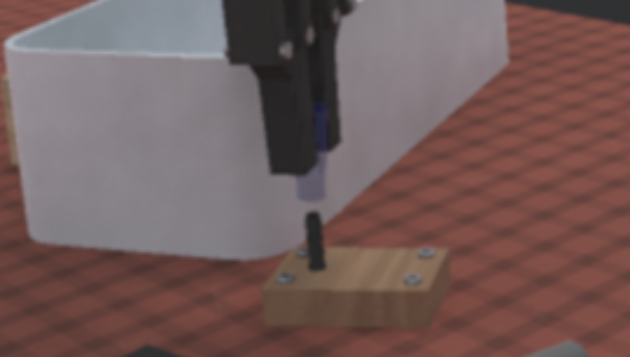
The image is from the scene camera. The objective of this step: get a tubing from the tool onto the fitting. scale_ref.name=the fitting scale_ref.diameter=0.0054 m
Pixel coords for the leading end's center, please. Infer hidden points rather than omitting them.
(310, 196)
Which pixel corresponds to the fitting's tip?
(312, 214)
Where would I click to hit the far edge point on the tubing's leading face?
(310, 190)
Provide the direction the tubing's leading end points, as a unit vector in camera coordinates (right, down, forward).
[-0.05, 0.98, 0.21]
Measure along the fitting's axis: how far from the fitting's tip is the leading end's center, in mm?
5 mm
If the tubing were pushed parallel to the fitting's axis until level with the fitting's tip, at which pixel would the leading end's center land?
(312, 214)
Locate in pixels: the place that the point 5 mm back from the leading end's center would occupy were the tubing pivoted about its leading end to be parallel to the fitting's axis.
(309, 179)
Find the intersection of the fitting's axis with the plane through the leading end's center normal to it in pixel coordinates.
(310, 196)
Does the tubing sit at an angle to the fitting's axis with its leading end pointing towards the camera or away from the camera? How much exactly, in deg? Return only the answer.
Away, 2°
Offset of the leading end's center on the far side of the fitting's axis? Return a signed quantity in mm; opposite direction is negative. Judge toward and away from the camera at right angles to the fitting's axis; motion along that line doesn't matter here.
0
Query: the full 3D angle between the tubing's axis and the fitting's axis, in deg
7°
